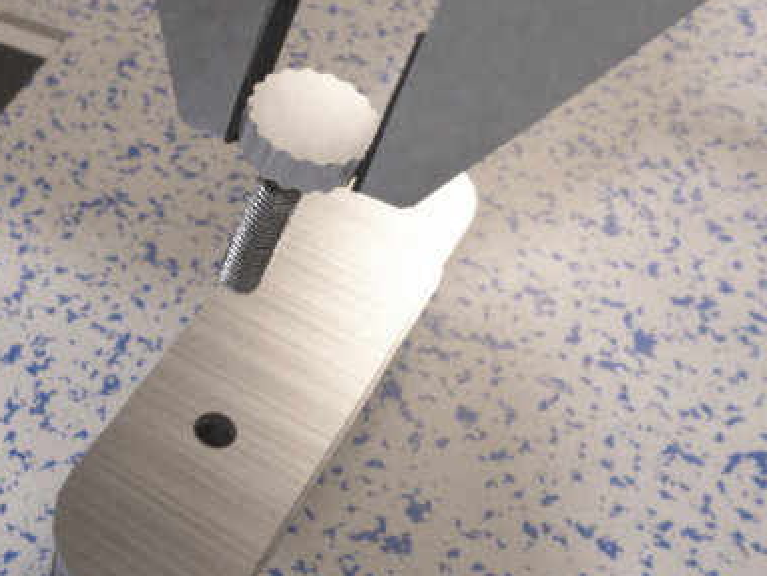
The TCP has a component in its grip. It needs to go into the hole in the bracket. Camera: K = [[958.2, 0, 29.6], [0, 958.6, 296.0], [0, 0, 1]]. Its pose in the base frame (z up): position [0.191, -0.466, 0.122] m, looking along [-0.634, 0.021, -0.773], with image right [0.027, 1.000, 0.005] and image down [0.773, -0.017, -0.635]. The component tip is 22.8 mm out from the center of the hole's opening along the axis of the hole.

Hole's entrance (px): [215, 430]
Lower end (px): [238, 277]
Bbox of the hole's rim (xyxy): [193, 411, 237, 449]
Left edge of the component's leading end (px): [217, 270]
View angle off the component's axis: 38.6 deg
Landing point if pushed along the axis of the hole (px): [207, 391]
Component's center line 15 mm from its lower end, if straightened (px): [264, 179]
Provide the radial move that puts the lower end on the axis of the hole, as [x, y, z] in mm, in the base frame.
[5.8, 0.1, 0.0]
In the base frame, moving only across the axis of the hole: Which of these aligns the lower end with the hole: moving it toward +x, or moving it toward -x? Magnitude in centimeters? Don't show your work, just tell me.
0.58 cm +x
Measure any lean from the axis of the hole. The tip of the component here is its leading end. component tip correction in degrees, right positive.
6.2
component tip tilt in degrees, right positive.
-6.2
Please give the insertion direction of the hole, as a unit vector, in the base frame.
[0.00, 0.00, -1.00]
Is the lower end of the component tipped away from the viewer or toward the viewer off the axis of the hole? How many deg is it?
3.8 deg away
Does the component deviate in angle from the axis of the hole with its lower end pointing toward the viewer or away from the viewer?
Away
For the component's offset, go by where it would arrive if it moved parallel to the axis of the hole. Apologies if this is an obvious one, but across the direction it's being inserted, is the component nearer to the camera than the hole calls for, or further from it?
further
